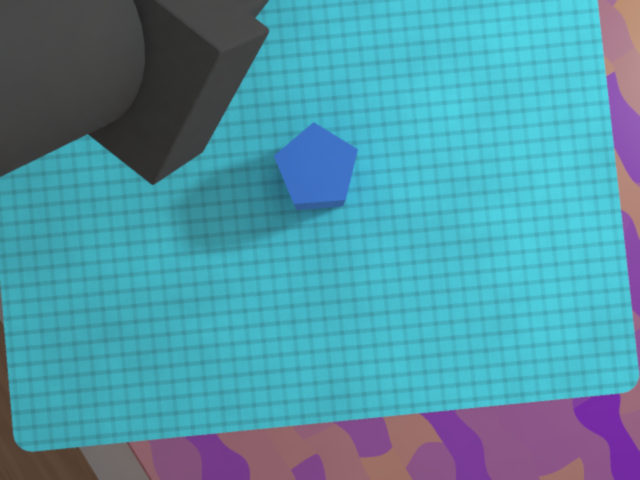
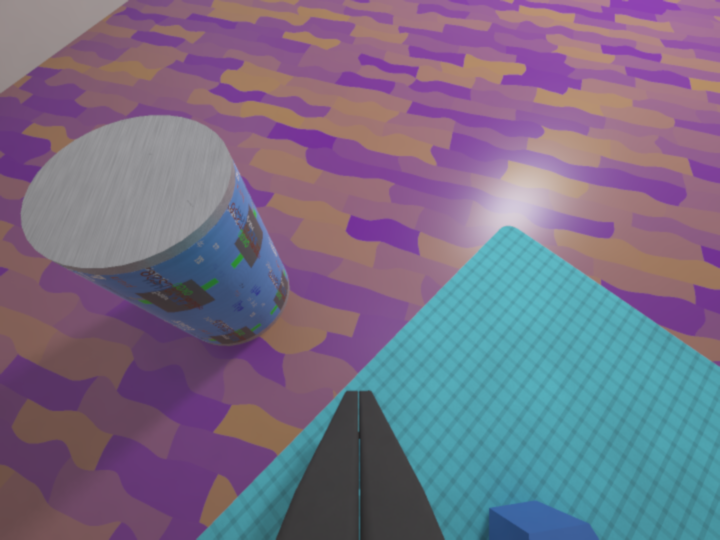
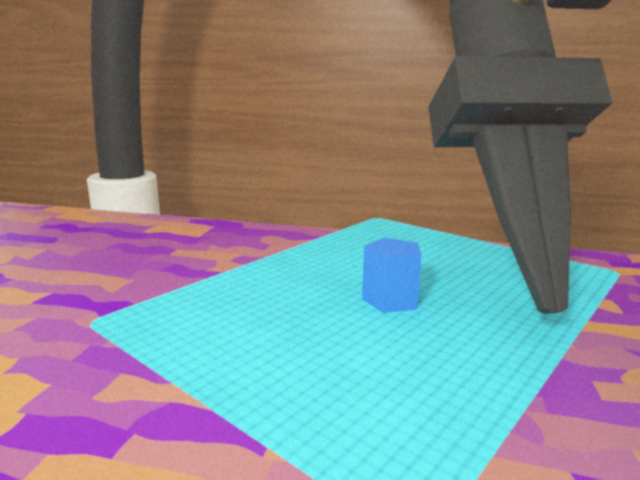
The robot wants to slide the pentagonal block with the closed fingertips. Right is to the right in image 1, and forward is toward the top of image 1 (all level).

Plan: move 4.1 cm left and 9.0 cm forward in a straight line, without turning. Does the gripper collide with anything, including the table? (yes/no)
yes
